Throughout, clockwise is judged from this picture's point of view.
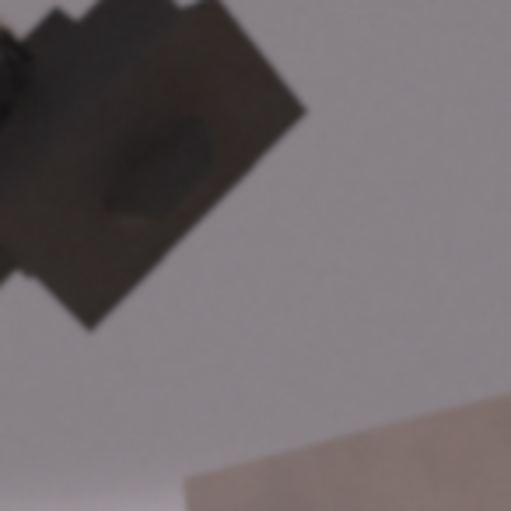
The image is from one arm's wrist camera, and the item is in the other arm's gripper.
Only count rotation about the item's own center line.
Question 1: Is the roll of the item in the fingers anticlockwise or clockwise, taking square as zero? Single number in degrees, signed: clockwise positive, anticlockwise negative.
+18

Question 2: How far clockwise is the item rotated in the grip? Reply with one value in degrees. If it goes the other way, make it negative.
+18

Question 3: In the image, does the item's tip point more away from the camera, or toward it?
Toward
